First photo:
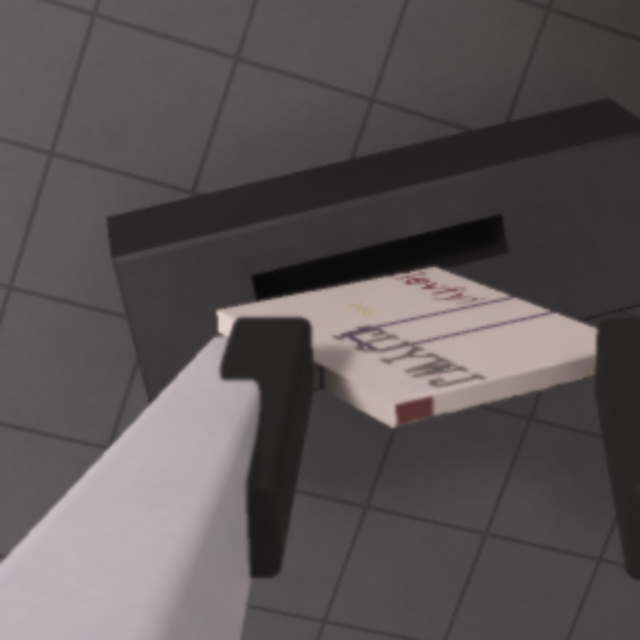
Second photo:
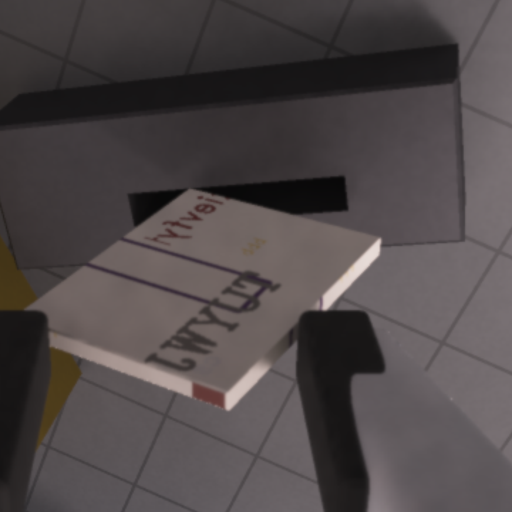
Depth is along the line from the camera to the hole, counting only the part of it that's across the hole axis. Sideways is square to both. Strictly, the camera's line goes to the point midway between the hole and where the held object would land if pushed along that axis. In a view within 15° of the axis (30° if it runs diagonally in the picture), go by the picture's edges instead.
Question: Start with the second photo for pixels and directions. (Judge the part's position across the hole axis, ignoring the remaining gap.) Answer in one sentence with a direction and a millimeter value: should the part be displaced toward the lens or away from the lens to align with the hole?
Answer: It should be displaced 3.0 mm away from the lens.
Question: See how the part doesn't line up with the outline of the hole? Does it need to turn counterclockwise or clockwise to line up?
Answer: counterclockwise
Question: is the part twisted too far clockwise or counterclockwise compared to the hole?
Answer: clockwise
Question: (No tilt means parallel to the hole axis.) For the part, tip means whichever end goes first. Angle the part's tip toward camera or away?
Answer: away
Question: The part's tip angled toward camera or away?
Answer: toward
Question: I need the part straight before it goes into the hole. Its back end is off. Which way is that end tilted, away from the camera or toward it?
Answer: Away from the camera.
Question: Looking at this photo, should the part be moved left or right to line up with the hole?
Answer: It should be moved left.
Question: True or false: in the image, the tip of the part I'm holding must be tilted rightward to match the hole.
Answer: False
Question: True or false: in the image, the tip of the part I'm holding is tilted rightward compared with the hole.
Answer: True
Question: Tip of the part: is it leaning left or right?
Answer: Right.
